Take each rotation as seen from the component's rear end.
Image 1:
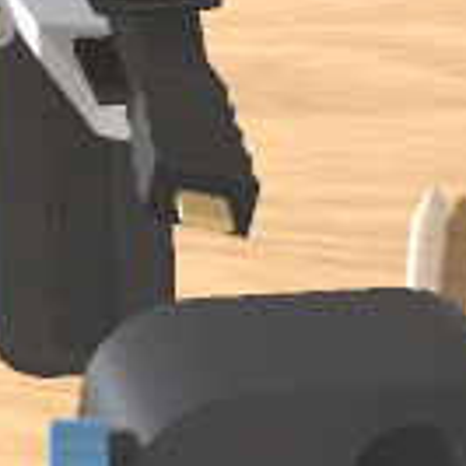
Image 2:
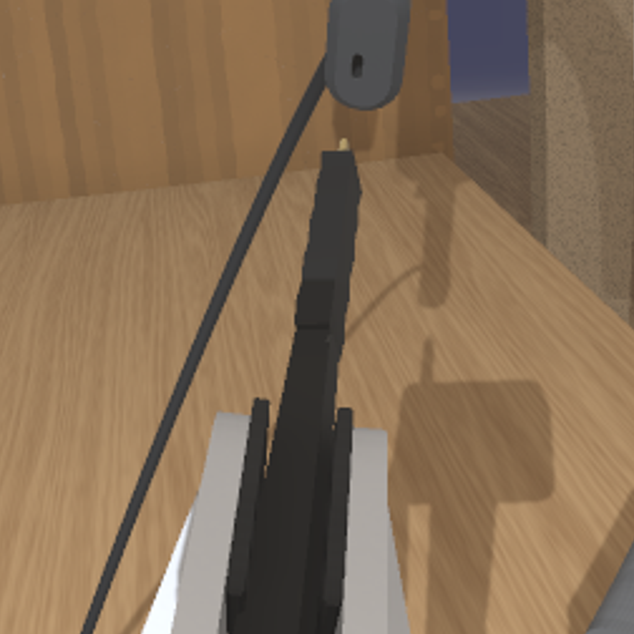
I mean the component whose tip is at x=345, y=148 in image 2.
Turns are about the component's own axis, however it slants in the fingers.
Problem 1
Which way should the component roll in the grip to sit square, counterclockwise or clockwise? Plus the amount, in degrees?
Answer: 15 degrees clockwise
